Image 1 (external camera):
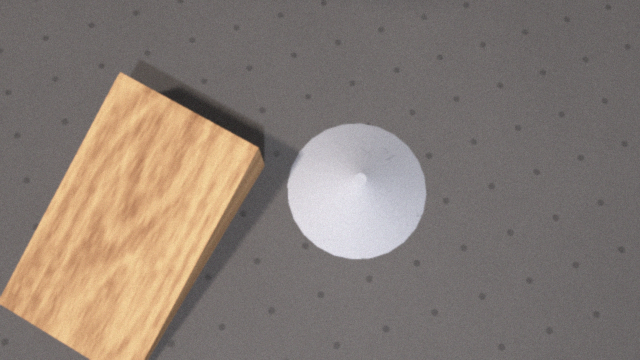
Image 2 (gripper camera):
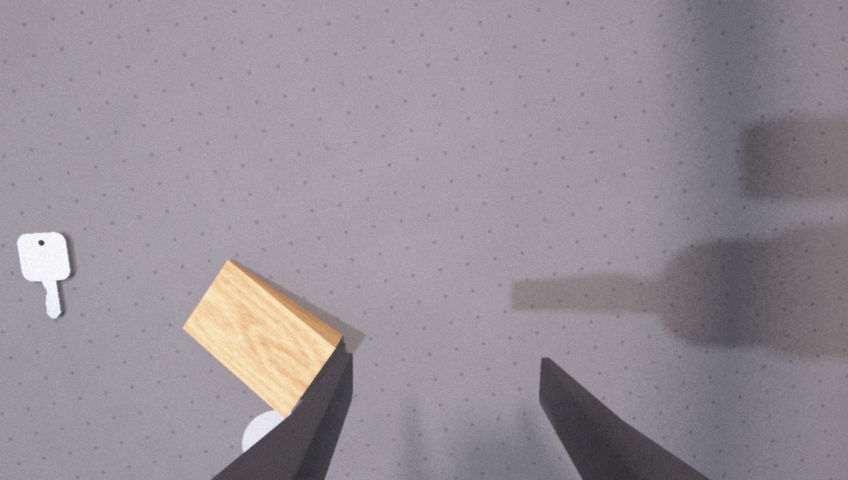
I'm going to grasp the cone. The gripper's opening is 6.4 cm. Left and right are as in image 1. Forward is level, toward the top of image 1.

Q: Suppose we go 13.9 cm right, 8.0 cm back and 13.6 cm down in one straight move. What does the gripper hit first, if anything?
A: The cone
